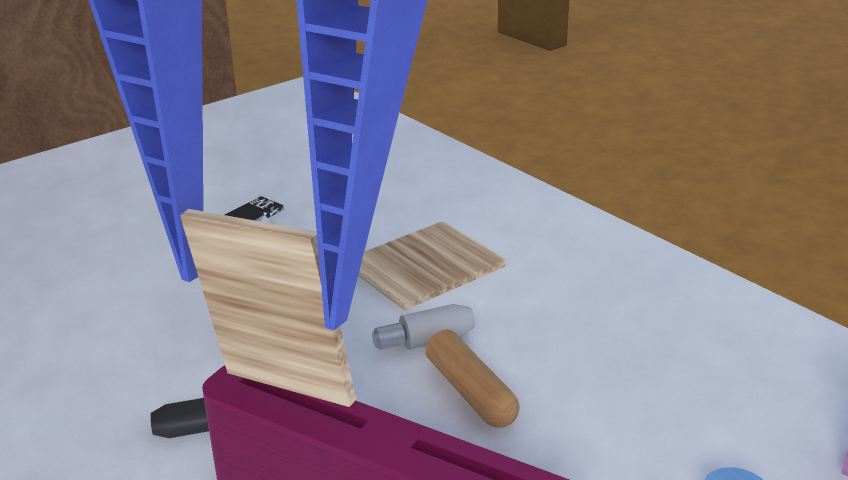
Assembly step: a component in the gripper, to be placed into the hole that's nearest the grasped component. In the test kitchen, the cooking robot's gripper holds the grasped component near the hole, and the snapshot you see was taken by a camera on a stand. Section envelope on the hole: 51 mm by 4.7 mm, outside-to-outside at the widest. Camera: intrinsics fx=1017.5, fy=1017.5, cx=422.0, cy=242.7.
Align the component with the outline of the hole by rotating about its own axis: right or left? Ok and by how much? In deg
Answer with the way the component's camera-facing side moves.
left, 0.2°
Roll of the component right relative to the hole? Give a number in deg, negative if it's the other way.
0.2
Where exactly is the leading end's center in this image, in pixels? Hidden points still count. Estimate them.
(290, 386)
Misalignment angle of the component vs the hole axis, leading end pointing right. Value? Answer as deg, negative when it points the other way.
7.1
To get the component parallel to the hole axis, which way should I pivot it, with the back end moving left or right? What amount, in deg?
right, 7.1°
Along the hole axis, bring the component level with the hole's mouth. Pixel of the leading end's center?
(292, 411)
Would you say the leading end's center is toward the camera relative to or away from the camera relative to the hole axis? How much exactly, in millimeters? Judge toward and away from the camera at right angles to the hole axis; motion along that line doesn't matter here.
toward, 5.2 mm
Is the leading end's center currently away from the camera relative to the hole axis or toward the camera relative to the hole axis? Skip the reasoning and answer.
toward
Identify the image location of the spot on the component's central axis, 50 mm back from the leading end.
(256, 258)
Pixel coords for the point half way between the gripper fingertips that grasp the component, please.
(261, 299)
